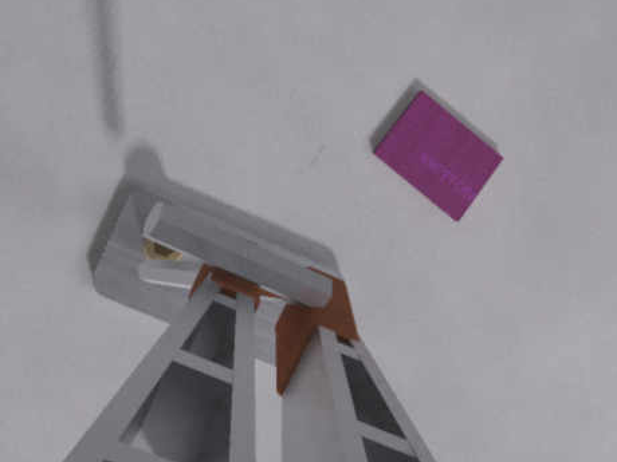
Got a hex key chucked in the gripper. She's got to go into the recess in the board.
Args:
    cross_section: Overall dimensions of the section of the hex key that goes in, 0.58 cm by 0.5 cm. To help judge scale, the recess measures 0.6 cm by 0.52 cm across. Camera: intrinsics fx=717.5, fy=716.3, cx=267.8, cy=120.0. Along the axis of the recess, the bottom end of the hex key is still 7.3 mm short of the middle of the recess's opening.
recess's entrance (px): x=164, y=245
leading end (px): x=148, y=270
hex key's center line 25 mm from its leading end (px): x=185, y=274
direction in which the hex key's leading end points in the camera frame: [-0.46, 0.15, 0.87]
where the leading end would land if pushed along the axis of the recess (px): x=148, y=268
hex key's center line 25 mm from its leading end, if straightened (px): x=147, y=277

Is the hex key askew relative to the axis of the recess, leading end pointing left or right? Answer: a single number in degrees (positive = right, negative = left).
-18

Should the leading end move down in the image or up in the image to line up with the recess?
up

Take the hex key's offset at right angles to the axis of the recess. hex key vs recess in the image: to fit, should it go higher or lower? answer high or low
high

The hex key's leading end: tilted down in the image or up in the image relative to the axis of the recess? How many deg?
1 degree down
